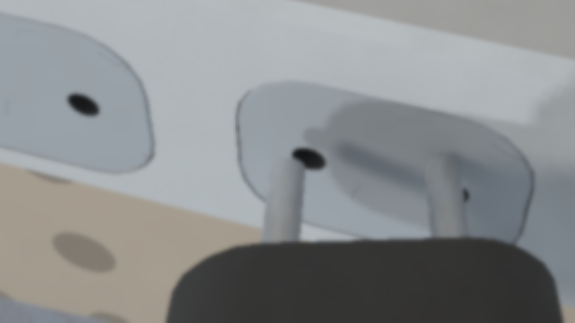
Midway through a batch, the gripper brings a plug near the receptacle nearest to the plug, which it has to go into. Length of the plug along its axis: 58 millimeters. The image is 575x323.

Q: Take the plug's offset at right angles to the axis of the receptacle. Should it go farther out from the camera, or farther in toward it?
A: Farther out from the camera, 6 mm.
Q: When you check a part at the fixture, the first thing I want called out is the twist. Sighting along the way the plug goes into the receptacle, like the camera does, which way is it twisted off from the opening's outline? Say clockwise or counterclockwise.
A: counterclockwise
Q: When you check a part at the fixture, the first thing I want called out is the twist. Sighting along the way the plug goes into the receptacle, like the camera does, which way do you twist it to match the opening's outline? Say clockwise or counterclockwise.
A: clockwise
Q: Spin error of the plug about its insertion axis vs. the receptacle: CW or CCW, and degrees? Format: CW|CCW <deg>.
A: CCW 2.9
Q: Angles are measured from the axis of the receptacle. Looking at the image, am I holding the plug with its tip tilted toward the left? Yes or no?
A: Yes
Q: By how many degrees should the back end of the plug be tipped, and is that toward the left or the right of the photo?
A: 13.3°, toward the left.
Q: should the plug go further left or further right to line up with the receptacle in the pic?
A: further right
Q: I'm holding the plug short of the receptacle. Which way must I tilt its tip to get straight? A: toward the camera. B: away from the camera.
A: A
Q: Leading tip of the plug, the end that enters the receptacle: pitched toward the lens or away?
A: Away
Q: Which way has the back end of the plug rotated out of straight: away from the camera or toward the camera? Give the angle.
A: Toward the camera, 8.7°
